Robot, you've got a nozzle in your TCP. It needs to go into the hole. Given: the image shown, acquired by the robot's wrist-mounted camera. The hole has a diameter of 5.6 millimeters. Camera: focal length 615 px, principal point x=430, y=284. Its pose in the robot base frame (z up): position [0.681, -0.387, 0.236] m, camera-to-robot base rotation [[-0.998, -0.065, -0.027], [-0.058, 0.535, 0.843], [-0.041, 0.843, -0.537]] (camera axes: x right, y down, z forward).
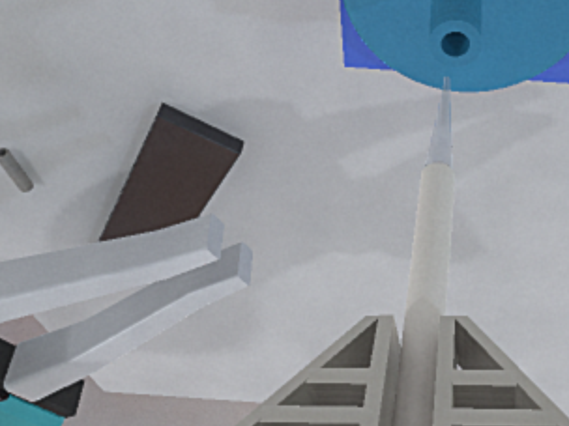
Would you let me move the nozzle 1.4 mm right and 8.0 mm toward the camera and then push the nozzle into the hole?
Not yet. Tilt the nozzle's back end 5.1° away from the camera, pivoting on its tip. Then make that move, and guide it straight in.

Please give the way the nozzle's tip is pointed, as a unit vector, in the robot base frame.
[-0.04, 0.09, -1.00]

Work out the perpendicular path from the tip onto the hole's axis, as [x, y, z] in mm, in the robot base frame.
[-0.9, -8.0, 0.0]

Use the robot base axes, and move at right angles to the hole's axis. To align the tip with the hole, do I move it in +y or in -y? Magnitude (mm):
-y, 8.0 mm

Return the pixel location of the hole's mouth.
x=455, y=44

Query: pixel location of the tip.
x=447, y=78

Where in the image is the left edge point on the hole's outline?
x=440, y=44

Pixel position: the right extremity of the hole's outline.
x=469, y=44

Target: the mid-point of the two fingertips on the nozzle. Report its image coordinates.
x=420, y=339

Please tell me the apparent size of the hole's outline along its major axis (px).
29 px

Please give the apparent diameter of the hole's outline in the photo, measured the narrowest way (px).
25 px

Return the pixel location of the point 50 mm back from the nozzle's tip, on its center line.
x=429, y=269

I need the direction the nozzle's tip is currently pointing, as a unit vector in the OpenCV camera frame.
[0.07, -0.79, 0.61]

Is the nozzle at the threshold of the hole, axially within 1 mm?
yes

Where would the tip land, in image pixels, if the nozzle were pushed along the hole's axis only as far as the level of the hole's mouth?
x=447, y=78

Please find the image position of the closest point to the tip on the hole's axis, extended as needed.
x=455, y=45
